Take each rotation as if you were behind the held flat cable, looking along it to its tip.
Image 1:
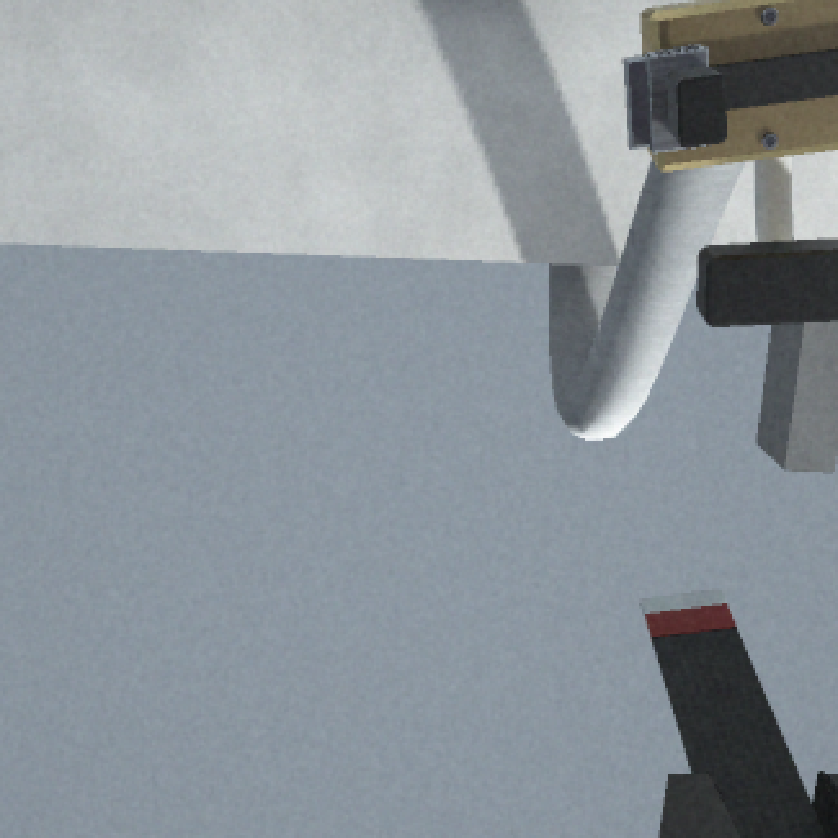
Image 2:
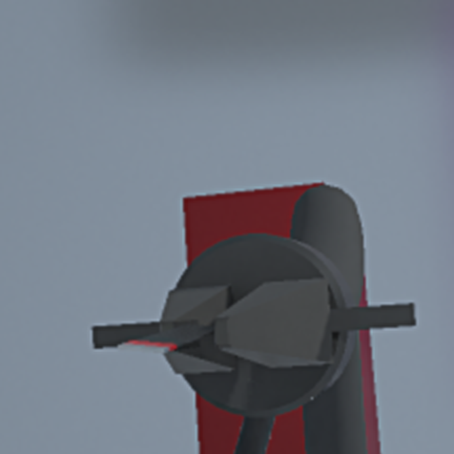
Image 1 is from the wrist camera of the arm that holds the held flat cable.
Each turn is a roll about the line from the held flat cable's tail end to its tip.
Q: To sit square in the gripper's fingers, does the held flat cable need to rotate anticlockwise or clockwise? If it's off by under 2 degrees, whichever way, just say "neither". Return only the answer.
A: Clockwise
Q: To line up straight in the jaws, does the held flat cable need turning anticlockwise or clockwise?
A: Clockwise
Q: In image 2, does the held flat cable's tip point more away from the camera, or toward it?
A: Toward
